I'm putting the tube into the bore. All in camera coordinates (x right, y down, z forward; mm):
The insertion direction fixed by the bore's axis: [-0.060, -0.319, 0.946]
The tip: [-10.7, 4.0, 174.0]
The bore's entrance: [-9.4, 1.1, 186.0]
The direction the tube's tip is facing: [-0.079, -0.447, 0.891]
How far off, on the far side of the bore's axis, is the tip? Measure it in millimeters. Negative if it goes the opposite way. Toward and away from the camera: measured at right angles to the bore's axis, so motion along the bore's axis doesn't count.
-1.1

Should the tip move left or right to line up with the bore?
right

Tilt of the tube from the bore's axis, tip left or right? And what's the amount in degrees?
1° left

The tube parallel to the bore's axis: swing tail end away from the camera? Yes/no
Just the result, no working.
no
